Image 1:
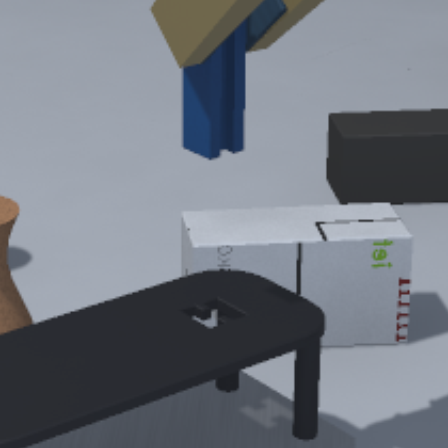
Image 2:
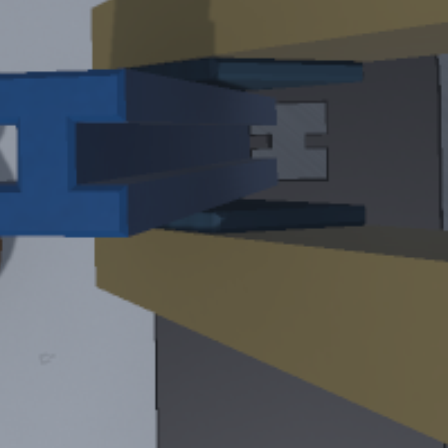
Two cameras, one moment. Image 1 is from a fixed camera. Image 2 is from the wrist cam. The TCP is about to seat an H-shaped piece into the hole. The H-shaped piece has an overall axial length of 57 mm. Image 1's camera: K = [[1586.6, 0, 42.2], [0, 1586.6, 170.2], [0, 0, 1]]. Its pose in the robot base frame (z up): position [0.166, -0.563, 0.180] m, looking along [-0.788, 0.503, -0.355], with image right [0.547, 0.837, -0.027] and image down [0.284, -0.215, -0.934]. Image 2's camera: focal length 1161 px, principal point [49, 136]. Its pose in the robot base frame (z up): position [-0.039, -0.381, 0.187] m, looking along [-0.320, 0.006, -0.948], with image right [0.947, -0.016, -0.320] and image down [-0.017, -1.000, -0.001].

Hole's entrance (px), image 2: [286, 141]
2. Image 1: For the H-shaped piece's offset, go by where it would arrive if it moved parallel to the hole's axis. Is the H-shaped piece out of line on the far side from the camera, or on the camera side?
On the far side from the camera, 1 mm.
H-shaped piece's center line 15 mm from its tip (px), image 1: [213, 75]
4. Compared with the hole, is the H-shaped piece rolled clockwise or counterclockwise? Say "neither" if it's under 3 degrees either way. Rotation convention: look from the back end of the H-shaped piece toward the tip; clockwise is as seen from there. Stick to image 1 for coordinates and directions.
neither
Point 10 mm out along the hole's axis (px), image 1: [214, 266]
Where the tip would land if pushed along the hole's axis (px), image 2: [280, 141]
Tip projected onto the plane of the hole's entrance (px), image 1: [211, 310]
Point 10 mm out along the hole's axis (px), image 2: [275, 141]
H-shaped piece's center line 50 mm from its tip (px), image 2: [85, 151]
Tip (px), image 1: [213, 150]
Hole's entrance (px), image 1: [213, 312]
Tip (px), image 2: [233, 142]
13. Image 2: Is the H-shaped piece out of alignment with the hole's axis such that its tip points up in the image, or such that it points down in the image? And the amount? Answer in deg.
0 degrees
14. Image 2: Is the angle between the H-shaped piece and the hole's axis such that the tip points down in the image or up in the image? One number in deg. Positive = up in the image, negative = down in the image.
0
